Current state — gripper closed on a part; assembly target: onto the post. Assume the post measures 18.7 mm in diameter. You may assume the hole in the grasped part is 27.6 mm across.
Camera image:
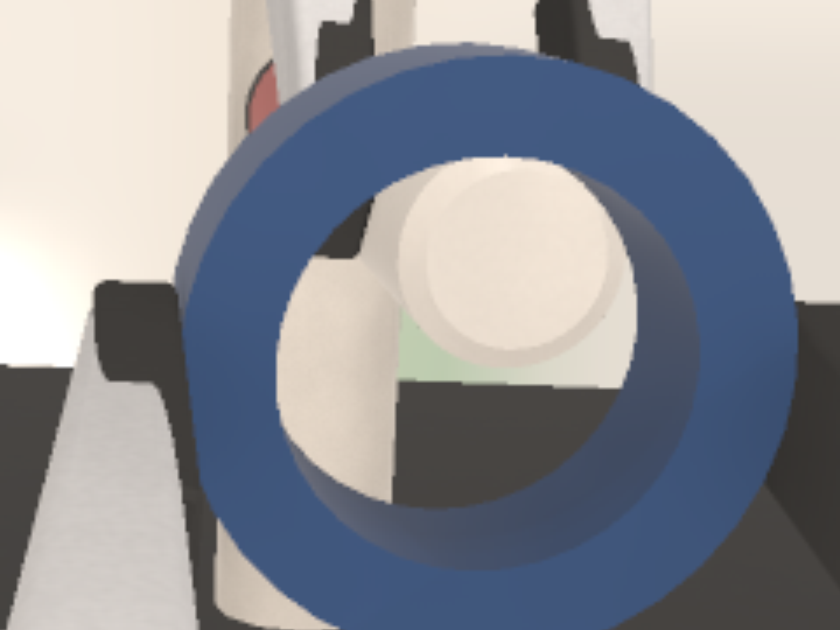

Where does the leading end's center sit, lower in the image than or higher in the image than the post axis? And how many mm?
1.9 mm lower
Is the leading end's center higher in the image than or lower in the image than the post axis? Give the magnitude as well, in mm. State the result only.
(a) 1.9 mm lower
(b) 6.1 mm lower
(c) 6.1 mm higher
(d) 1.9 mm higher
a
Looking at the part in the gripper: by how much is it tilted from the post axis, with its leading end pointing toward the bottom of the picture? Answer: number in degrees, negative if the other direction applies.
0
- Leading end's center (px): (445, 326)
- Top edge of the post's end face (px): (522, 169)
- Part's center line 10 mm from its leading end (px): (472, 354)
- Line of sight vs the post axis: 15°
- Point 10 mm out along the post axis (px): (545, 281)
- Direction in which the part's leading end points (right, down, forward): [0.01, -0.26, 0.96]
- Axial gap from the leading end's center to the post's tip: 18.0 mm
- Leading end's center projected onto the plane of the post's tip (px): (405, 284)
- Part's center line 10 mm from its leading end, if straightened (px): (472, 354)
